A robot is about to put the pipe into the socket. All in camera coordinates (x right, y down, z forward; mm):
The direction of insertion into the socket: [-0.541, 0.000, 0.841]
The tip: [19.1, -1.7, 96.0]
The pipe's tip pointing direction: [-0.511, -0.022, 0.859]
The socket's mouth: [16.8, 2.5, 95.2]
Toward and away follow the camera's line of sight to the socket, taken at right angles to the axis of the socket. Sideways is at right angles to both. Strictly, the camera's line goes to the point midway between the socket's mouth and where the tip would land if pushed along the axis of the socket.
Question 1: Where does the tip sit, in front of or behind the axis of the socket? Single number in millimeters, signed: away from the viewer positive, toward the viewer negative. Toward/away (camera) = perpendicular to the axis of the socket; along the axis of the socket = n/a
+2.4
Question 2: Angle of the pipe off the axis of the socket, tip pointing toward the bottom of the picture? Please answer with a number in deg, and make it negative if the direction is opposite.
-1
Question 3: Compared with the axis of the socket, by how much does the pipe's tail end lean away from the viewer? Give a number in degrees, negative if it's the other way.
-2
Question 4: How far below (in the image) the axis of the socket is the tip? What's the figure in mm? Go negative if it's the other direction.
-4.3
